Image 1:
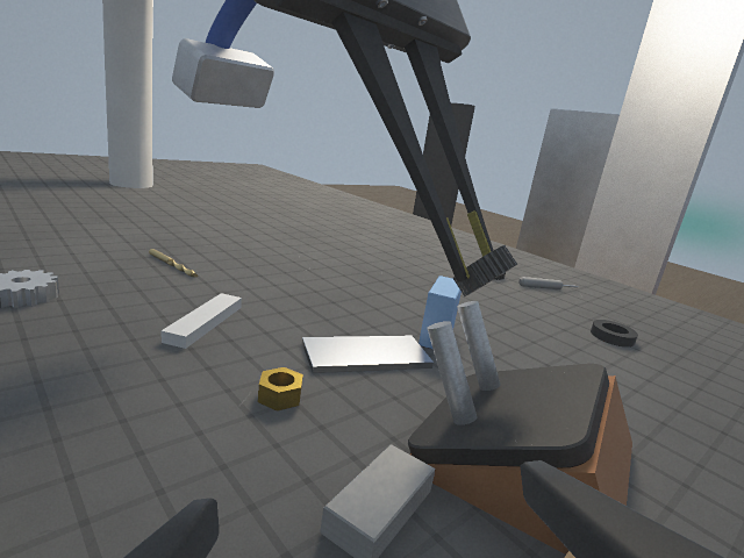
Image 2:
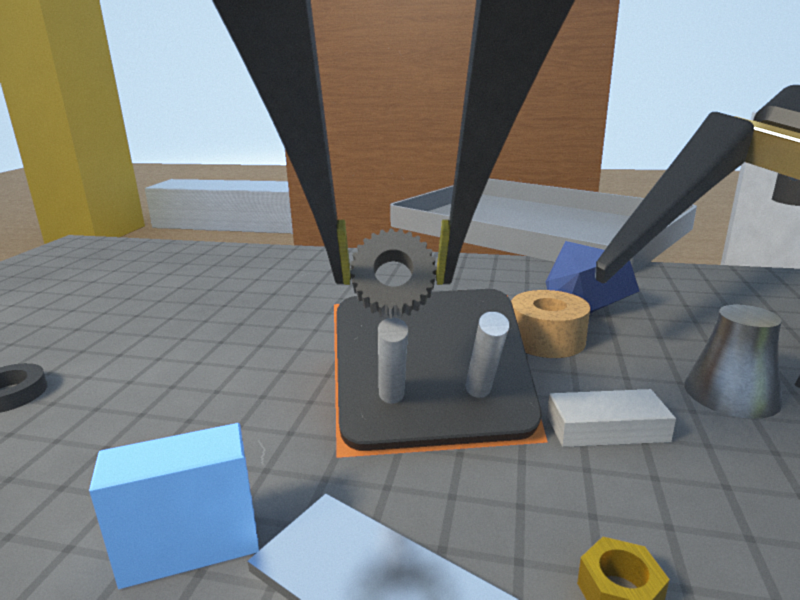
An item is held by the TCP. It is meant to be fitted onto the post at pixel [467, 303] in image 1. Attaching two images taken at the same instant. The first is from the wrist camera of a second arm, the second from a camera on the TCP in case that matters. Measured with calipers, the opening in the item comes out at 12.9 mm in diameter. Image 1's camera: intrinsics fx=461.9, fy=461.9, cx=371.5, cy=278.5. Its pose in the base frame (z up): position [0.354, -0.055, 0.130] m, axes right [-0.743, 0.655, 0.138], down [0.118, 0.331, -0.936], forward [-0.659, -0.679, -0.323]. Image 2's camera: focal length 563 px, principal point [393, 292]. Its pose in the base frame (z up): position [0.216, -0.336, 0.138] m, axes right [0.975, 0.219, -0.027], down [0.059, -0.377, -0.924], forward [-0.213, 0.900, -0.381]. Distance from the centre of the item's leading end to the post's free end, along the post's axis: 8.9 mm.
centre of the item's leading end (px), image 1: [490, 280]
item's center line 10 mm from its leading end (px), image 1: [478, 262]
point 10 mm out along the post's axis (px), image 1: [462, 283]
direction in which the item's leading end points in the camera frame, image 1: [0.51, 0.84, -0.16]
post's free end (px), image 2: [392, 329]
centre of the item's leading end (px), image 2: [393, 279]
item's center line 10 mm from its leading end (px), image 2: [393, 268]
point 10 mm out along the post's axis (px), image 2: [393, 311]
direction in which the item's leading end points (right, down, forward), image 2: [0.00, 0.34, 0.94]
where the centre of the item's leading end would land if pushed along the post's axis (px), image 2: [393, 295]
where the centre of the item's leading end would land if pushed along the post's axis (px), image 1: [495, 299]
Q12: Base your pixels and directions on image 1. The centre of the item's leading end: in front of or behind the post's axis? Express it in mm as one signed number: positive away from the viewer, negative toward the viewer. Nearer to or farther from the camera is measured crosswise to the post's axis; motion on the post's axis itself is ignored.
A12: -6
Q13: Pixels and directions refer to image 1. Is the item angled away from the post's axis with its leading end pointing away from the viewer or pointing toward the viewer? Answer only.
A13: toward
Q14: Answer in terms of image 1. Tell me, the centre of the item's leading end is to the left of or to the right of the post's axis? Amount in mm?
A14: right, 13 mm
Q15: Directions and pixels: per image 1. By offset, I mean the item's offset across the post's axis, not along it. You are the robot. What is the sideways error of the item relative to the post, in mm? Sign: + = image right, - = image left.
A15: +13 mm
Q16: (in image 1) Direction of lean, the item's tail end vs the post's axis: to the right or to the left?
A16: left
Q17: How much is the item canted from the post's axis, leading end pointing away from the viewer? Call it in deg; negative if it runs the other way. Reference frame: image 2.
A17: 20
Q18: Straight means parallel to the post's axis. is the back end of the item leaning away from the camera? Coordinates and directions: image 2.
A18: no
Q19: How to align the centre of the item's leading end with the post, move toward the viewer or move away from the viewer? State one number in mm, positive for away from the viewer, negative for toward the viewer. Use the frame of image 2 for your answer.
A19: -15
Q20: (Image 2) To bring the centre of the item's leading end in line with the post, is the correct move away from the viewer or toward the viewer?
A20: toward
